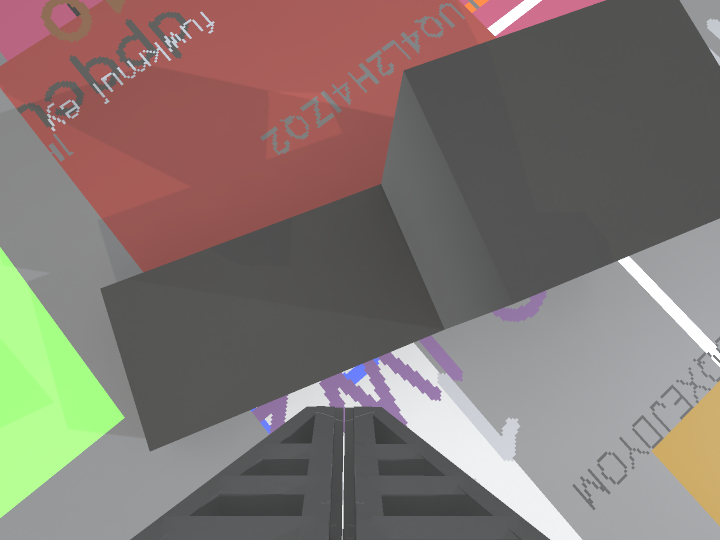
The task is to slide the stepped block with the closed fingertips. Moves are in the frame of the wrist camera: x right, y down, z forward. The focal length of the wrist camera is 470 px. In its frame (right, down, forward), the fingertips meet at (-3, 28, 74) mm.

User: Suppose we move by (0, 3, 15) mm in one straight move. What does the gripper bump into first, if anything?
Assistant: Nothing

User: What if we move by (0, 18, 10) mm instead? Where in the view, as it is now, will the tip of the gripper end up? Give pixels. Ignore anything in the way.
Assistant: (345, 526)

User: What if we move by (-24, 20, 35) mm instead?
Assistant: (243, 475)

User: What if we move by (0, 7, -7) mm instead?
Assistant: (342, 514)

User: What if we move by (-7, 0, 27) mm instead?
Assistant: (317, 398)
